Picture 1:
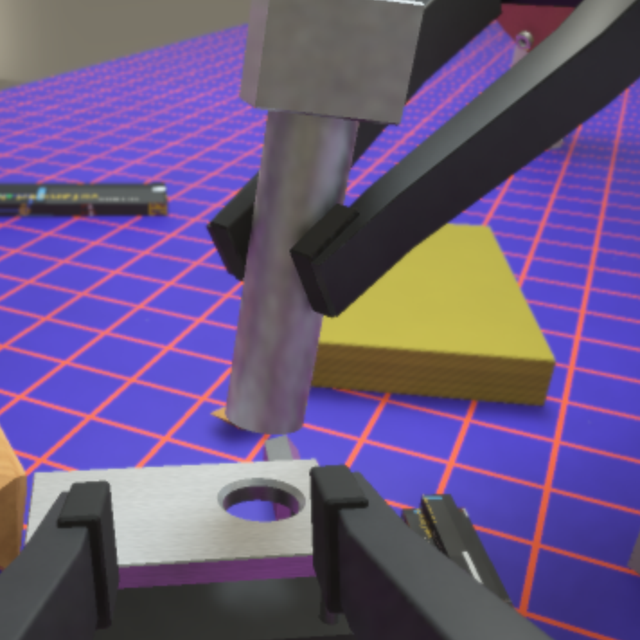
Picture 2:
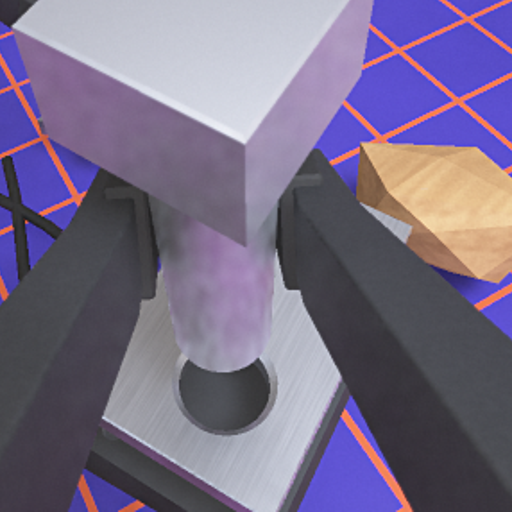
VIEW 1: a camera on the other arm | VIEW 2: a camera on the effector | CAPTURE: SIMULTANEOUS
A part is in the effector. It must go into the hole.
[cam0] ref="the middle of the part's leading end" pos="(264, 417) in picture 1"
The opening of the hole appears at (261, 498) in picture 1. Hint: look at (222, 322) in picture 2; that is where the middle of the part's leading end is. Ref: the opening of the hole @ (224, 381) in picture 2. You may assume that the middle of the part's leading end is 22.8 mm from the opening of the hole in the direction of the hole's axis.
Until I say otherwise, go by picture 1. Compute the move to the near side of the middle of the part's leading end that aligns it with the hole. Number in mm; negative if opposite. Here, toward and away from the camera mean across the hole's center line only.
-2
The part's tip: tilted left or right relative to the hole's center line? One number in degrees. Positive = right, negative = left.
-7
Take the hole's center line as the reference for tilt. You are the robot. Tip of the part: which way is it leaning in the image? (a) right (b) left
b
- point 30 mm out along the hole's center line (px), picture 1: (265, 385)
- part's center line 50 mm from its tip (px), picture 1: (299, 201)
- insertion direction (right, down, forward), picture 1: [0.00, 0.92, 0.39]
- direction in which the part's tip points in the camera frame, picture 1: [-0.11, 0.91, 0.39]
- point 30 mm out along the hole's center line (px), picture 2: (232, 311)
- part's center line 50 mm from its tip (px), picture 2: (212, 184)
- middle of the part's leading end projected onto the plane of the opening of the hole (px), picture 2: (217, 375)
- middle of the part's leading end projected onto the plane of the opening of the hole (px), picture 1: (260, 502)
